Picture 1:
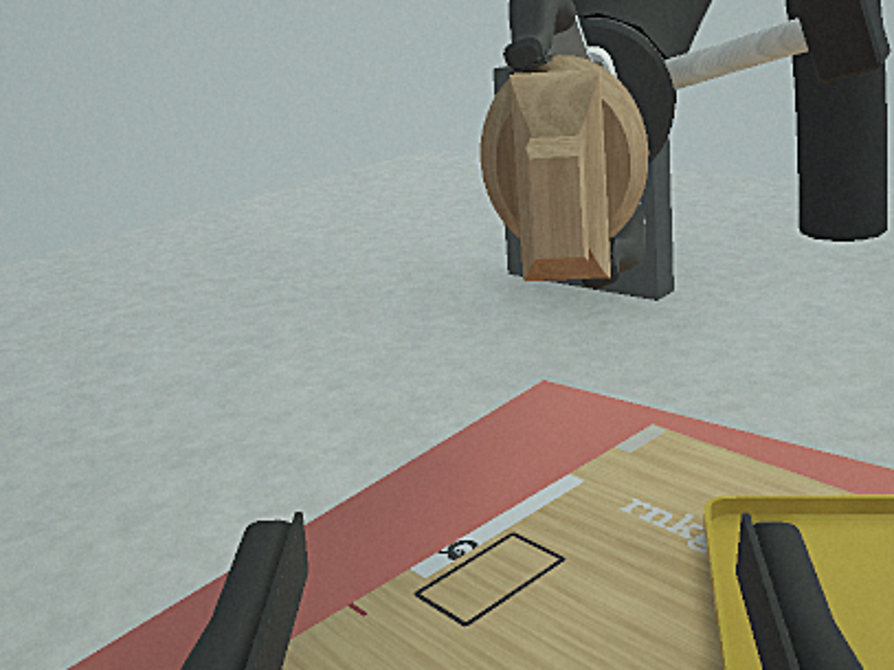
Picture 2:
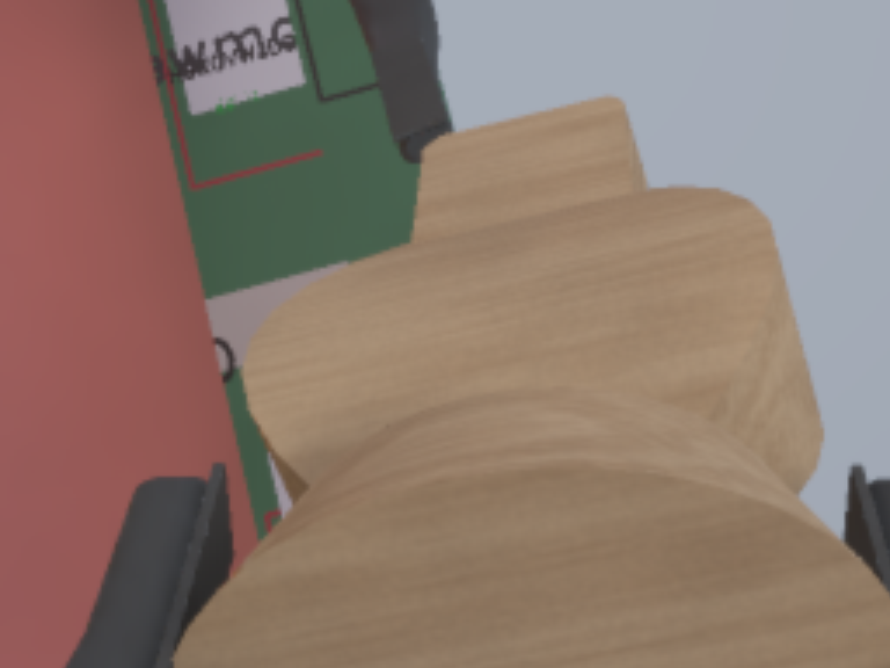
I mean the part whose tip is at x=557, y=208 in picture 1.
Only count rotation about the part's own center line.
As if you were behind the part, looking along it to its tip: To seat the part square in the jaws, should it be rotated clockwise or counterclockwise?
clockwise

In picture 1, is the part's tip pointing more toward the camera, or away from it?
toward

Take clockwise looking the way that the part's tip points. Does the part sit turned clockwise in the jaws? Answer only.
no

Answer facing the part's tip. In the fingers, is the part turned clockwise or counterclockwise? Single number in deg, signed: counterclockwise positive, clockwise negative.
-16
